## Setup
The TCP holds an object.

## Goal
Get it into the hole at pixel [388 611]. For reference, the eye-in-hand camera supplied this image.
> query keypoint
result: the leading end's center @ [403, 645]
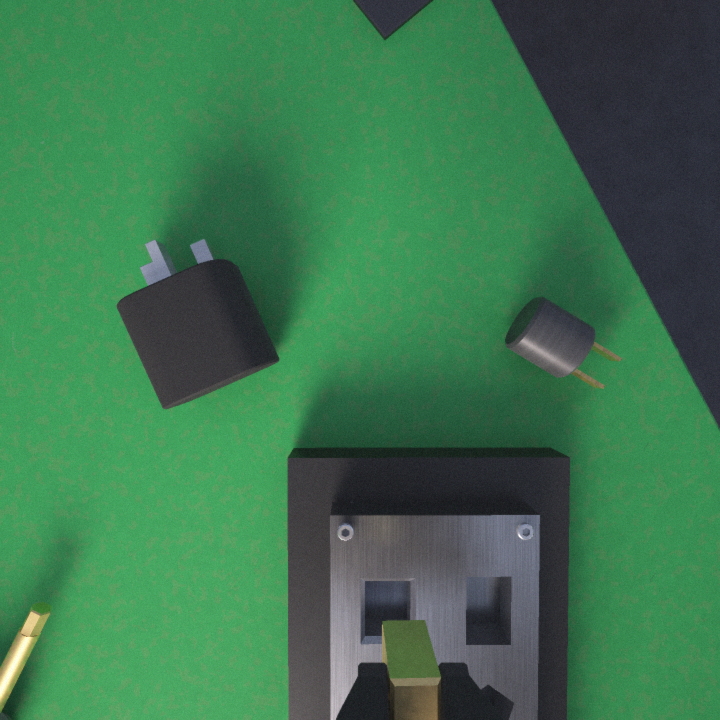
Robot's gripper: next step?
Move the object 3.1 mm left and 15.8 mm away from the camera. Then slide it straight in.
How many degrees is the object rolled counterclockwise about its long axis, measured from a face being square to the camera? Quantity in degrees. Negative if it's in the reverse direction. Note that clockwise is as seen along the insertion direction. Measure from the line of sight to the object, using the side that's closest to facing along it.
-11
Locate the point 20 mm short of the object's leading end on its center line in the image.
[414, 709]
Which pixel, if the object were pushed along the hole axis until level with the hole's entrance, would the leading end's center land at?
[390, 567]
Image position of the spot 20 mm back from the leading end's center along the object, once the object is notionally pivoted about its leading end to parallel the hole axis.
[412, 706]
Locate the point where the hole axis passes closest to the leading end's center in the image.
[399, 705]
